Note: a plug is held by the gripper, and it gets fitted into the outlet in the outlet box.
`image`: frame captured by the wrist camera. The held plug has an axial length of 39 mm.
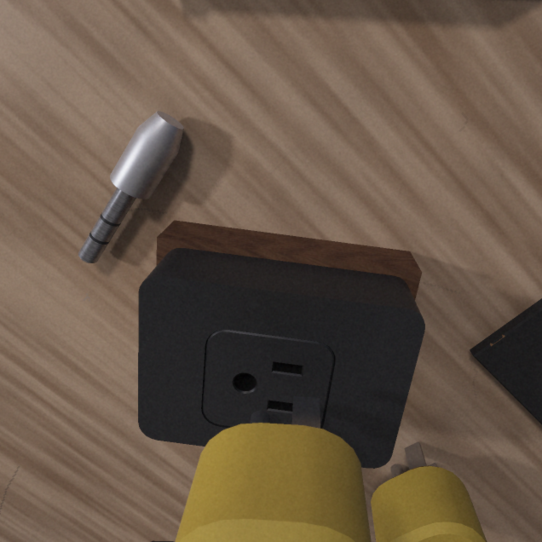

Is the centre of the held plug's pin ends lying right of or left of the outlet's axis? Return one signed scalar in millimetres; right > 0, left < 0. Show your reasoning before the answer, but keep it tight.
Tip at (284, 418), outlet at (266, 386)
Gap along the axis ≈ 11.0 mm
Pushed straight in, it lands at (286, 388)
Its miss has a component of 20.8 px right
Scale that way ≈ 3.68 px/mm
Offset = 20.8 / 3.68 = 5.7 mm
=> 5.7

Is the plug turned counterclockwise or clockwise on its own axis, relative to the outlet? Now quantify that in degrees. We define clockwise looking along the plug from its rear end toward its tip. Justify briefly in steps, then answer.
Across its tip, its midline runs from (251, 416) to (317, 420)
Matched to the outlet, that would run from (251, 414) to (317, 422)
So it's rolled about 5° counterclockwise
=> Counterclockwise, 5°

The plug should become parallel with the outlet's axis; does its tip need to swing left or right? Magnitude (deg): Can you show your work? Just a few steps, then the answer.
Tip at (284, 418)
20 mm back along its center line: (278, 490)
If it were straight, that would be at (277, 490)
The difference has a component of 0.9 px right
At about 4.92 px/mm, that's 0.9 / 4.92 = 0.2 mm
Its rear end leans asin(0.2 / 20) = 1° that way, so its tip points left
=> Right, 1°
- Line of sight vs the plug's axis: 43°
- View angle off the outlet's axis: 39°
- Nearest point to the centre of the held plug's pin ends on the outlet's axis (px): (261, 415)
